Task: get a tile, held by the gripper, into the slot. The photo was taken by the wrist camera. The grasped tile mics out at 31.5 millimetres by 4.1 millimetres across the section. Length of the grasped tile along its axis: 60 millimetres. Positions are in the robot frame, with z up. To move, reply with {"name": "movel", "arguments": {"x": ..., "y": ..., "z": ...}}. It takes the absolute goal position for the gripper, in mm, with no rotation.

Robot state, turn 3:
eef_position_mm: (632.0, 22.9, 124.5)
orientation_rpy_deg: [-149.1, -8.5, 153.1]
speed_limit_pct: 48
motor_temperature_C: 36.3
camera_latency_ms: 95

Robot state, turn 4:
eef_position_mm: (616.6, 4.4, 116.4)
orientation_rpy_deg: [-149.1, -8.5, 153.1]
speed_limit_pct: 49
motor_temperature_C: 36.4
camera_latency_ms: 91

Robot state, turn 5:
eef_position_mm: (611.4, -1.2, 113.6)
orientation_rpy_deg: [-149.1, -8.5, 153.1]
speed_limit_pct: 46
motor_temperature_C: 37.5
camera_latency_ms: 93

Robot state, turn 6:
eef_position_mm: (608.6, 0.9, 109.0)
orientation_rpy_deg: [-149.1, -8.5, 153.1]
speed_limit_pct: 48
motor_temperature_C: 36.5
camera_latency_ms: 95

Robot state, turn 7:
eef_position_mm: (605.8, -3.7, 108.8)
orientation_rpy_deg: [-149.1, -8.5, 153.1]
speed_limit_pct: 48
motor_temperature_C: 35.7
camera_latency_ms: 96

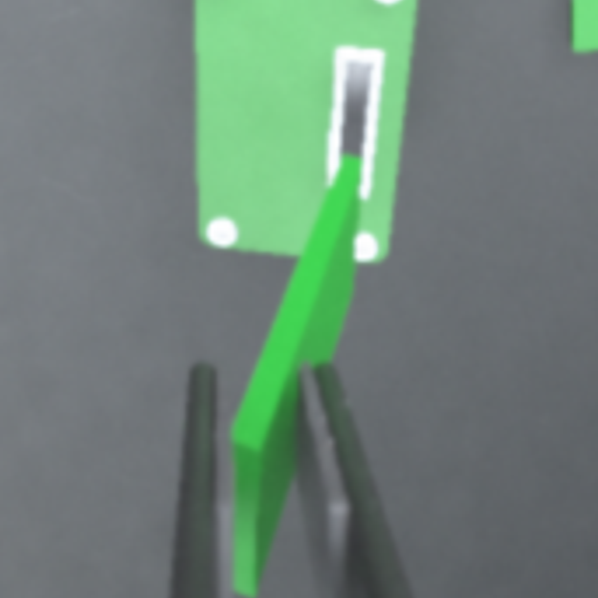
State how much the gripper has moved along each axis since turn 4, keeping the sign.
(-10.8, -8.1, -7.6)

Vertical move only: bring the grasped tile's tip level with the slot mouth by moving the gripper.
{"name": "movel", "arguments": {"x": 605.8, "y": -3.7, "z": 80.8}}

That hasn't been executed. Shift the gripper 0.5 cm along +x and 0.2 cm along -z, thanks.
{"name": "movel", "arguments": {"x": 610.8, "y": -3.7, "z": 106.8}}

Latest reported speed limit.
48%
